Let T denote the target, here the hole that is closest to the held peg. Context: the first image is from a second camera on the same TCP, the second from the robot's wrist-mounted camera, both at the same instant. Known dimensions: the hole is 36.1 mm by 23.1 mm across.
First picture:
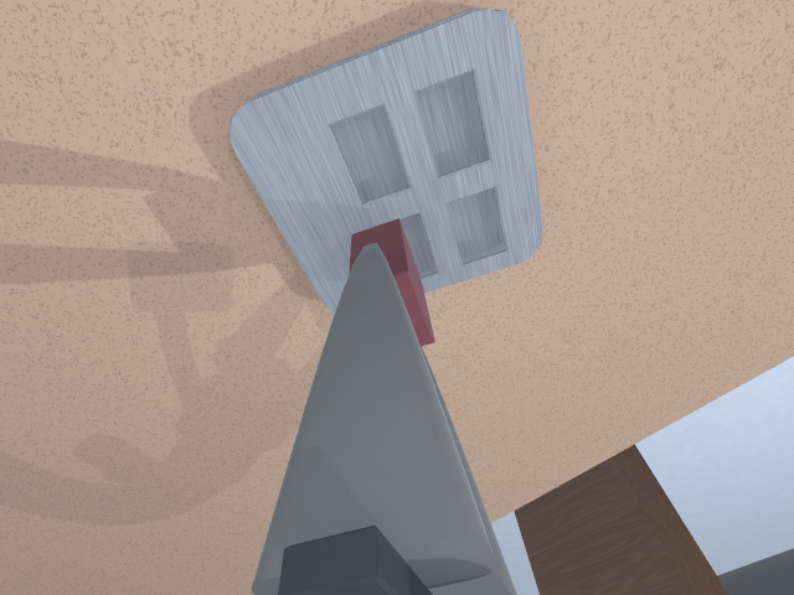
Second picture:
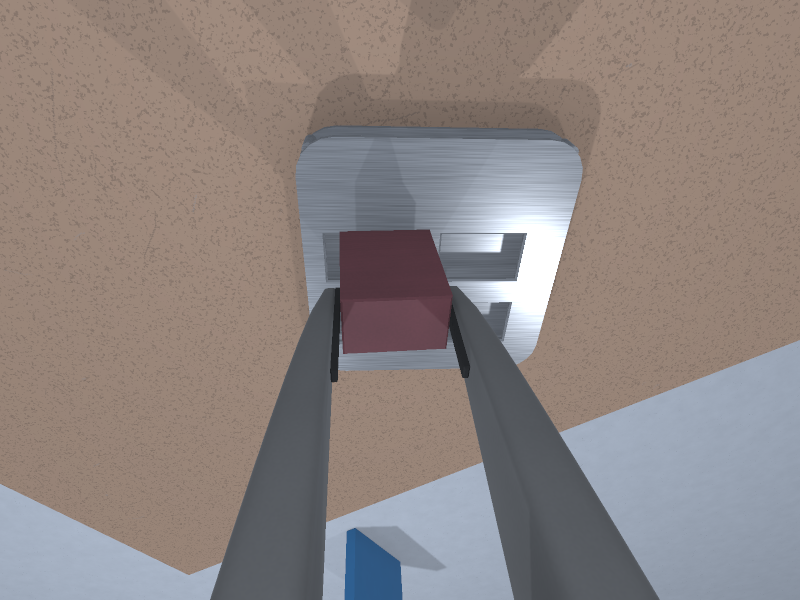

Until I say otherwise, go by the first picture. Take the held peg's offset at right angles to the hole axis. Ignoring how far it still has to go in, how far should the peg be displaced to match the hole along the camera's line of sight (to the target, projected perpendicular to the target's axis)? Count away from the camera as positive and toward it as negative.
+5.2 mm
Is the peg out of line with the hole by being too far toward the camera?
Yes
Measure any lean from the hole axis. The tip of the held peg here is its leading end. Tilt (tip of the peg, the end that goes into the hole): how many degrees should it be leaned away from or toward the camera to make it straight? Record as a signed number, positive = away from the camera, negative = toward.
-3°
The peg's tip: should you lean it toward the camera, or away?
toward
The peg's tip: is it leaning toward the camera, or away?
away
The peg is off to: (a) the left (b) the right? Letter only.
a
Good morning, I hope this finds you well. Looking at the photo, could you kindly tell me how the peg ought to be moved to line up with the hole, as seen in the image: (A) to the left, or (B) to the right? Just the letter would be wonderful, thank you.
B
